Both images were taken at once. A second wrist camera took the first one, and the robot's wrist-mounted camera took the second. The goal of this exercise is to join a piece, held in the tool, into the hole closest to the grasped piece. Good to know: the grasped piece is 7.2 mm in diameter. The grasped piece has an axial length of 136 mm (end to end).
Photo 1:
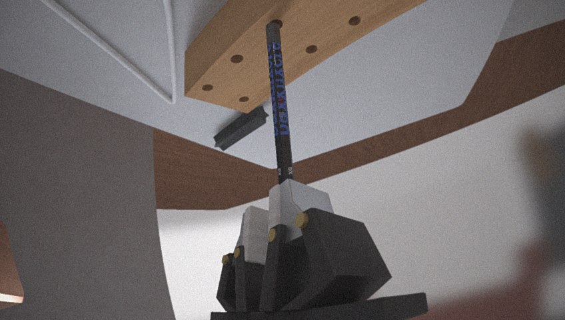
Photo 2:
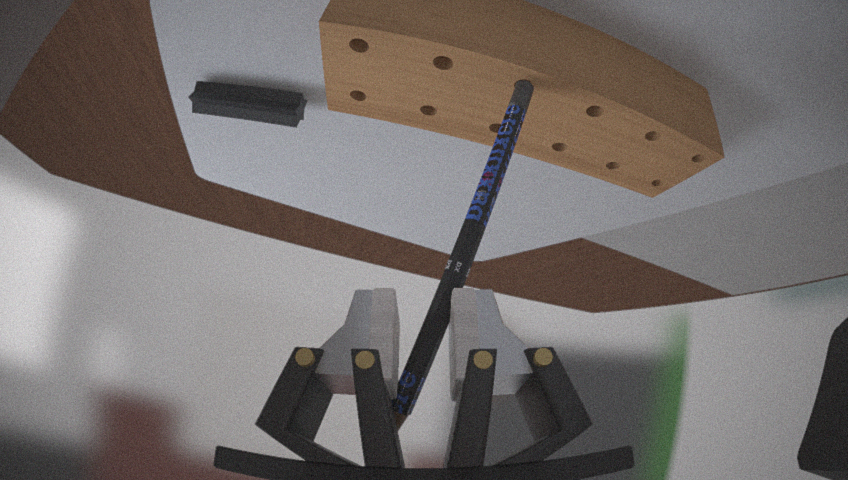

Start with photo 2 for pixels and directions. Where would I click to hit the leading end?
(525, 85)

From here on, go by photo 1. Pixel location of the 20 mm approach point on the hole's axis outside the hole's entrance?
(283, 50)

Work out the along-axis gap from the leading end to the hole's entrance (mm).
2 mm

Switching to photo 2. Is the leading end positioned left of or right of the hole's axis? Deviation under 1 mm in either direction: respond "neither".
neither

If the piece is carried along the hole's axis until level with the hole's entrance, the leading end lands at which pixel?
(525, 81)

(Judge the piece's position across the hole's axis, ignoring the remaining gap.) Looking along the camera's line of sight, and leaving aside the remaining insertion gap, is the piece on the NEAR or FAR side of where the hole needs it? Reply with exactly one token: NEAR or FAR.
NEAR

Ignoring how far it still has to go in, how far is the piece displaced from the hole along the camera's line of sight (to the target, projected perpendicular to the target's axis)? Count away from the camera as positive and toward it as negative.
-3 mm

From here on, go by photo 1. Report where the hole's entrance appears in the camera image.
(275, 24)

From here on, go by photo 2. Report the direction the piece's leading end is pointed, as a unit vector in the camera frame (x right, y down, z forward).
[0.38, -0.89, 0.24]

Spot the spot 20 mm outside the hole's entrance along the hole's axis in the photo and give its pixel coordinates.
(522, 126)

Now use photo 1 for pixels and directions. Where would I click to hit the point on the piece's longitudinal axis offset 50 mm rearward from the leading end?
(280, 115)

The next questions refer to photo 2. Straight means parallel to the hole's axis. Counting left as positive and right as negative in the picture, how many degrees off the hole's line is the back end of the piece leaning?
12°

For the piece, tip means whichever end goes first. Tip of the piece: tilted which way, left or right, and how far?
12° to the right

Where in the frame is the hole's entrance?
(524, 86)

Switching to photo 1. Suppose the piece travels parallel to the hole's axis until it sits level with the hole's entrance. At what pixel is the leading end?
(271, 23)

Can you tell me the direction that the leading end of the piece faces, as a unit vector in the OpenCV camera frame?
[-0.09, -0.99, 0.12]

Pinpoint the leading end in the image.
(272, 25)

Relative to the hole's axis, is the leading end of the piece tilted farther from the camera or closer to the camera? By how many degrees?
Closer, 9°
